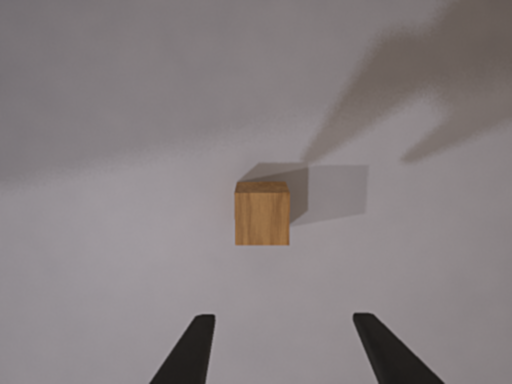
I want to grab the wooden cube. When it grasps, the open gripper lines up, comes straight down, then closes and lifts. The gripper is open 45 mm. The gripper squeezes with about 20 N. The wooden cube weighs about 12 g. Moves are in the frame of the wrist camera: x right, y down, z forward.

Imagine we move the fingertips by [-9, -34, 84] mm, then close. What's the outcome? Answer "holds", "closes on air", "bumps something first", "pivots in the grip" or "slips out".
holds

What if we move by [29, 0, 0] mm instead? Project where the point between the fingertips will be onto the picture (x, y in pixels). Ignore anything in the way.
[372, 318]

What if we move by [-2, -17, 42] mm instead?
[273, 247]

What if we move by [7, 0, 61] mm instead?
[289, 276]

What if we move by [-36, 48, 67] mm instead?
[203, 369]

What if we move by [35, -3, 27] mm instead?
[367, 288]

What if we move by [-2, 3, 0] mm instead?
[278, 325]

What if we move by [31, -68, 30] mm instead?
[355, 126]
